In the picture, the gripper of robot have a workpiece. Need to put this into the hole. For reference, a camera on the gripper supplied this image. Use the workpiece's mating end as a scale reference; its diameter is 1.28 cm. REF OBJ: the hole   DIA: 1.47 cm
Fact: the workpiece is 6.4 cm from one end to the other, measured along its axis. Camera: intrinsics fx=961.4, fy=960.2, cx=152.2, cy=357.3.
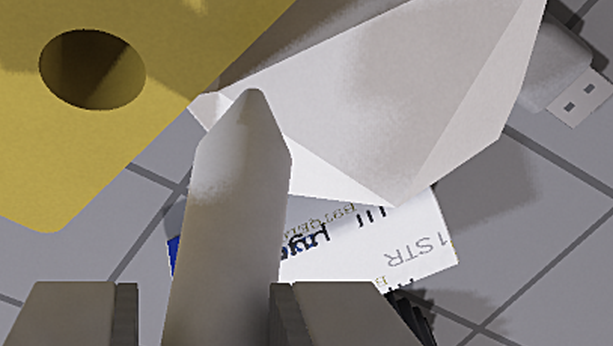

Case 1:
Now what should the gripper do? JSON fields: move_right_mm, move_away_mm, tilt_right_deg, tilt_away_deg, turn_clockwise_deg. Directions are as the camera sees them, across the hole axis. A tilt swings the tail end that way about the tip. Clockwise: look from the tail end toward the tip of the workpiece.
{"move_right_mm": -22.2, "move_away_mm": -1.2, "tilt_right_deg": 4, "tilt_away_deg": -1, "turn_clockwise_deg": 0}
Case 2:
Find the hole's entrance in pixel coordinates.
(92, 71)
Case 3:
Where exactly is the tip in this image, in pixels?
(252, 96)
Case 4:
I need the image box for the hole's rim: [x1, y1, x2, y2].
[38, 29, 145, 110]
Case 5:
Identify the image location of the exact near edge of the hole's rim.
(92, 29)
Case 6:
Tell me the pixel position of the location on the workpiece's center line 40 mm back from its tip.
(215, 344)
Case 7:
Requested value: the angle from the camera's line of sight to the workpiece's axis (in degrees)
45.1°
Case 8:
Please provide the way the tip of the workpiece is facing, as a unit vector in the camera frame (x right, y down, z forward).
[0.16, -0.86, 0.48]
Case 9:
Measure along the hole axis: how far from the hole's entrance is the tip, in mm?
0 mm
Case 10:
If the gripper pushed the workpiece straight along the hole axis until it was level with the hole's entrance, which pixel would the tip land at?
(253, 94)
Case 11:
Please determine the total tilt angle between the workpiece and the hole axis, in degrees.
4.4°
